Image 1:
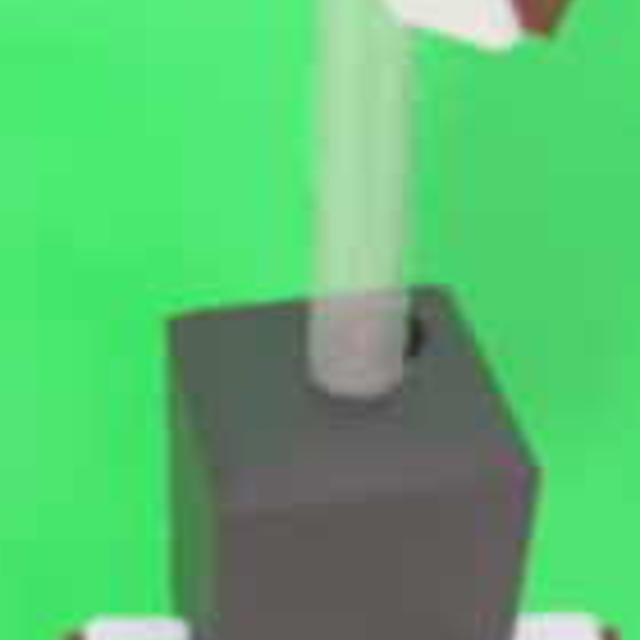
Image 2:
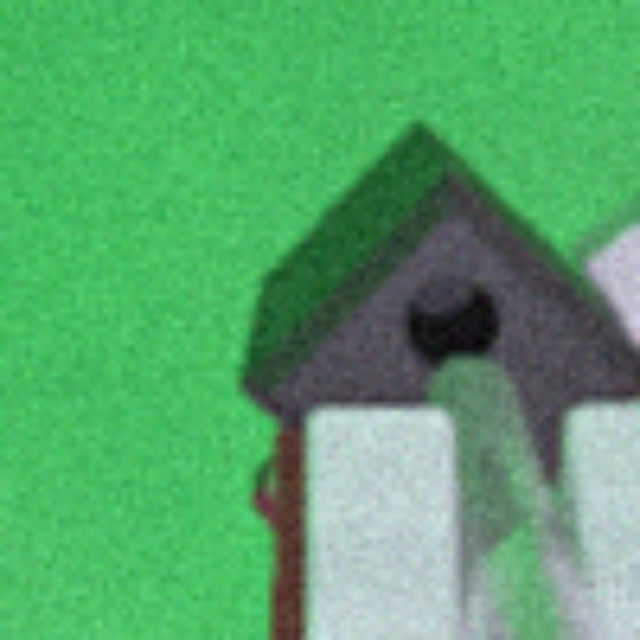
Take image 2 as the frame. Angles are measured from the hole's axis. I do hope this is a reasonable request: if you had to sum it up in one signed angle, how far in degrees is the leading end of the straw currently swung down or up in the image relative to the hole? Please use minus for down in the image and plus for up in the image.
+2°

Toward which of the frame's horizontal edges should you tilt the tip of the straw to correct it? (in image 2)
Toward the bottom edge

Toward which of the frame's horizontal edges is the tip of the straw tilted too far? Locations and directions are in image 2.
Toward the top edge

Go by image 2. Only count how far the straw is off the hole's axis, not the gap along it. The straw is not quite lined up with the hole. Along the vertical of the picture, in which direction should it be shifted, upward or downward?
Upward

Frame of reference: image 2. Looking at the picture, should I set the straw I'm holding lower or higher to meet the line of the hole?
higher

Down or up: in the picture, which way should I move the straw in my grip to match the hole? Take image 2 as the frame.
up

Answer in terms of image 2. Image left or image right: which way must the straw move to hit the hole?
Image left
